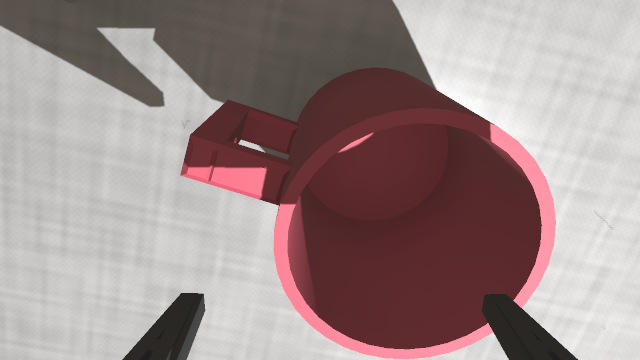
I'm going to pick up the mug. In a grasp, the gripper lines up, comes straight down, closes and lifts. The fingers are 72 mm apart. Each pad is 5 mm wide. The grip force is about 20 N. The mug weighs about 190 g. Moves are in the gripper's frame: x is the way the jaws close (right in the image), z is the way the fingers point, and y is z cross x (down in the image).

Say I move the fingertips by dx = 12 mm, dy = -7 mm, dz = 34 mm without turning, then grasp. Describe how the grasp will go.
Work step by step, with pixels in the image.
Open fingertips: (264, 219) and (484, 220)
Their height above the table: 56 mm
Way in: a finger hits the mug at (533, 264).
Answer: A finger hits the mug on the way in.

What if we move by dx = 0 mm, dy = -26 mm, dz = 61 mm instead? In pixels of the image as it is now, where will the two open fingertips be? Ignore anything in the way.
(238, 141) and (433, 142)

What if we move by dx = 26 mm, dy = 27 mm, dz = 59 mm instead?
(310, 270) and (486, 271)

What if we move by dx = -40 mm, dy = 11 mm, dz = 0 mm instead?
(55, 336) and (326, 337)

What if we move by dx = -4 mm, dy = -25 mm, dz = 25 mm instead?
(205, 176) and (451, 178)

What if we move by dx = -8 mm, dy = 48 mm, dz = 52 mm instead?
(224, 322) and (400, 322)

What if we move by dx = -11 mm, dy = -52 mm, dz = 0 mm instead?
(133, 98) and (464, 101)

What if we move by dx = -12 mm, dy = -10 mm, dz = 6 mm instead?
(160, 253) and (432, 255)
